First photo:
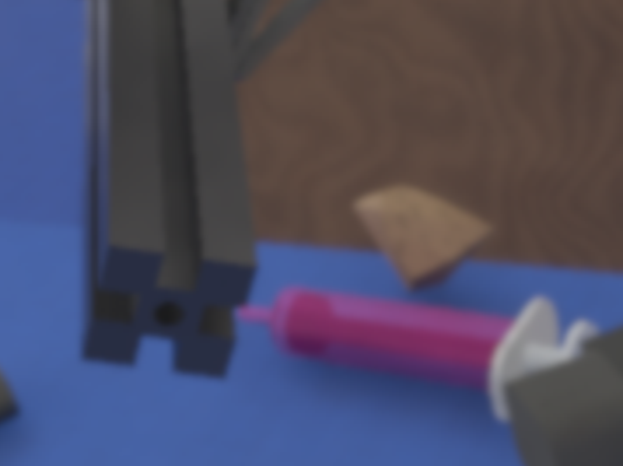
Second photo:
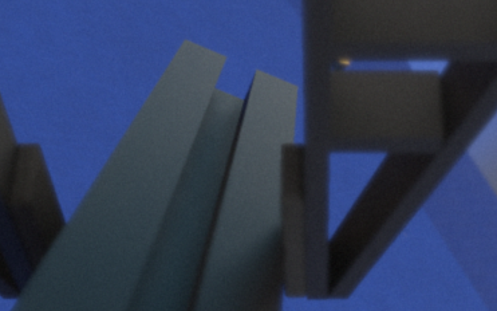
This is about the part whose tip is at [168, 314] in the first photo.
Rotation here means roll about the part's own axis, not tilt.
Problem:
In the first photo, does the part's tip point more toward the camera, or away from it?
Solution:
Toward

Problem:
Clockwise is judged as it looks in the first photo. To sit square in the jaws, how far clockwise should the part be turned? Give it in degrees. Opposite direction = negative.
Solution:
22.9

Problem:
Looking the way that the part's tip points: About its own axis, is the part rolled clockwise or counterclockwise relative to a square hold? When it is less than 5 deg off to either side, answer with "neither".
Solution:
Clockwise
